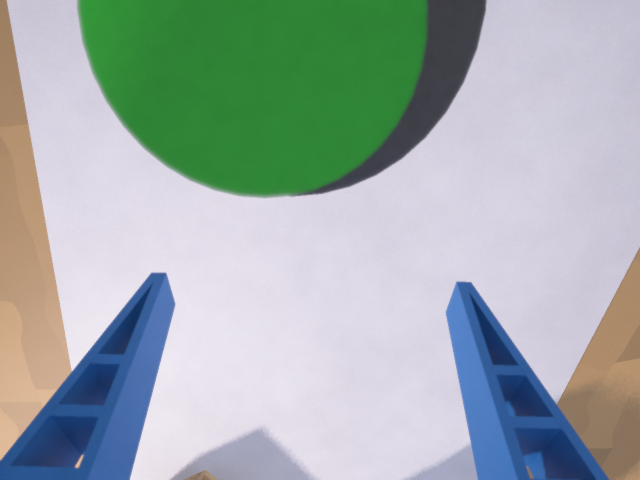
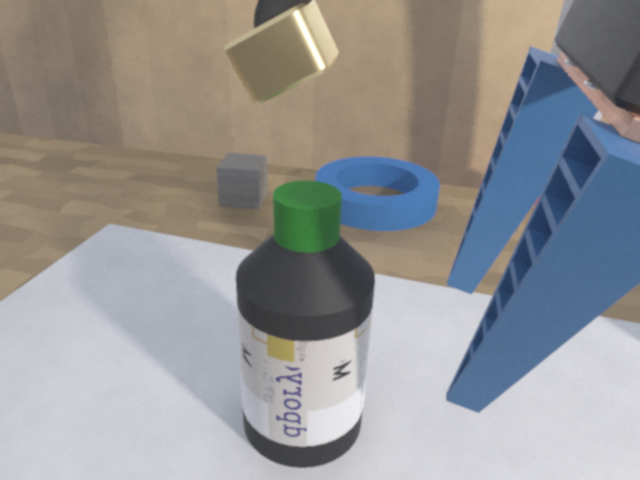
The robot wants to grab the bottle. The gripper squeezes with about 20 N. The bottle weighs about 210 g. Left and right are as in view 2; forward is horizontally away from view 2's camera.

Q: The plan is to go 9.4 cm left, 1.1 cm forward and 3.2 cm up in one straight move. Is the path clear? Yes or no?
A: Yes
